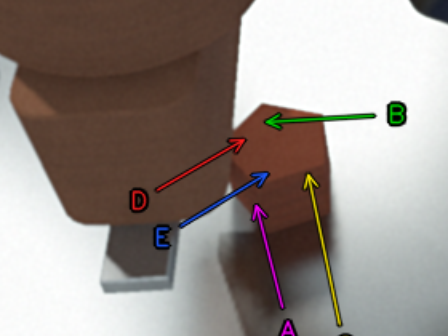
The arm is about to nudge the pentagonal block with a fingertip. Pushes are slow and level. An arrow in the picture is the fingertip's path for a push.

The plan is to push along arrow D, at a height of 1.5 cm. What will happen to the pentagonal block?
It slides, and turns clockwise by about 25° (seen from above).
